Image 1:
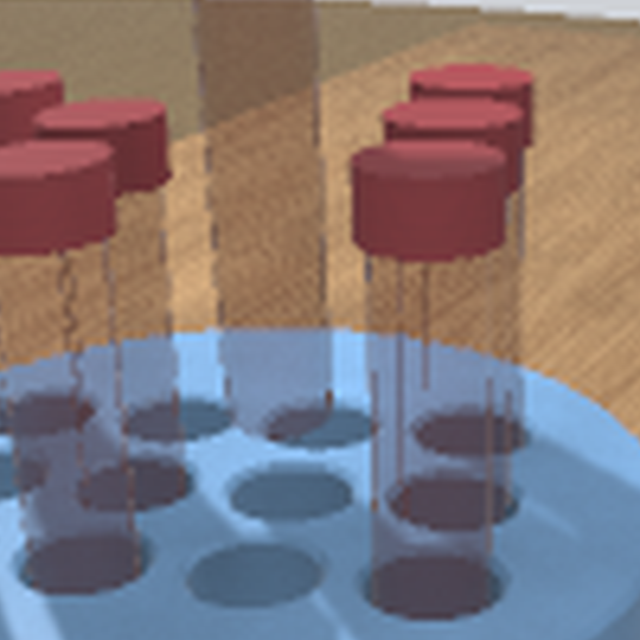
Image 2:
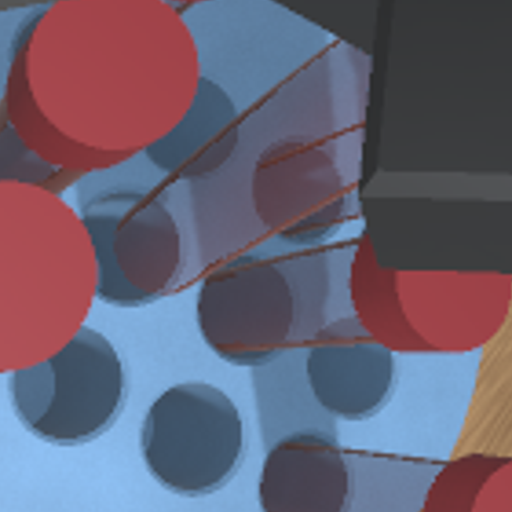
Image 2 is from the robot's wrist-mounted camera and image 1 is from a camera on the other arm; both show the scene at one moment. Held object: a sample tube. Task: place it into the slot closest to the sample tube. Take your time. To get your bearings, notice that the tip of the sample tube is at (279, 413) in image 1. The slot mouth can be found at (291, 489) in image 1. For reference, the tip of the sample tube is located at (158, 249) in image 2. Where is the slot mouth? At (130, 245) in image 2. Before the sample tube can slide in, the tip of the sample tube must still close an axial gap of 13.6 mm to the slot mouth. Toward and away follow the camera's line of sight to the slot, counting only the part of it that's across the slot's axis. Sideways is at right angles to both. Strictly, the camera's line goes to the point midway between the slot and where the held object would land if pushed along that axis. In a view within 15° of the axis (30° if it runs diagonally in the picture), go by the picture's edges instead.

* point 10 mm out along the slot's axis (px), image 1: (288, 437)
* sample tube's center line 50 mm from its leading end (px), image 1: (262, 149)
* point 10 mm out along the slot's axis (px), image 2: (148, 237)
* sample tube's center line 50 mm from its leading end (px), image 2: (304, 144)
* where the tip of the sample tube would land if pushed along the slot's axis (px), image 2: (134, 258)
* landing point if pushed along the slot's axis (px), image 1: (283, 483)
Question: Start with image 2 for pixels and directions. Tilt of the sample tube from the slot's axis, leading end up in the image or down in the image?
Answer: down
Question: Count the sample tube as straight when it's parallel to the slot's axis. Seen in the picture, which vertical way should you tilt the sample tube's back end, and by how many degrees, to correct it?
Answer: Down, 8.1°
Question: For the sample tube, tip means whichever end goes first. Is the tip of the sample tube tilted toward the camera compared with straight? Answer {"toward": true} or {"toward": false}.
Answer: {"toward": true}
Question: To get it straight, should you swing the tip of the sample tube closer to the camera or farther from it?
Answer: farther
